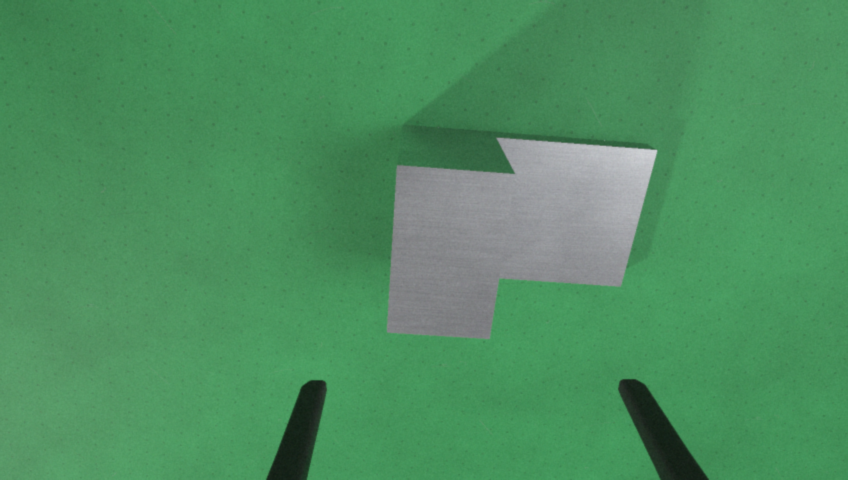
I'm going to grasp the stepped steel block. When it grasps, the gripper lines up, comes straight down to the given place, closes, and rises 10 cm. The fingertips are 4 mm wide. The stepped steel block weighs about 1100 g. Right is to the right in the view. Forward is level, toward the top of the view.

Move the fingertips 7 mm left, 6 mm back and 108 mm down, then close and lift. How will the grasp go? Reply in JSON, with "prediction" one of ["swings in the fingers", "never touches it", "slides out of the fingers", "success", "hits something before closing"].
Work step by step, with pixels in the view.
Open fingertips: (355, 209) and (504, 209)
Their height above the table: 15 mm
Way in: clear.
The fingers overlap it by 39 mm from their tips.
Width at the pads: 35 mm
Once gripped, the pads press on it head-on.
Weight: about 1100 g
Center of mass: (473, 221), 12 mm horizontally from the middle of where it's gripped
The pads can hold that.
Answer: {"prediction": "success"}

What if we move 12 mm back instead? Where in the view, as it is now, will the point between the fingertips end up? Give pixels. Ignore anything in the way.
(470, 431)

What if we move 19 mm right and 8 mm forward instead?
(577, 350)

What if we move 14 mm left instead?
(400, 386)

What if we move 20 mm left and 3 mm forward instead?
(371, 374)

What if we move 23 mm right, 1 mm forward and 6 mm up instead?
(598, 402)

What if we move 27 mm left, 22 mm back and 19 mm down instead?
(350, 405)

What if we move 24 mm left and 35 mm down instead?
(366, 295)
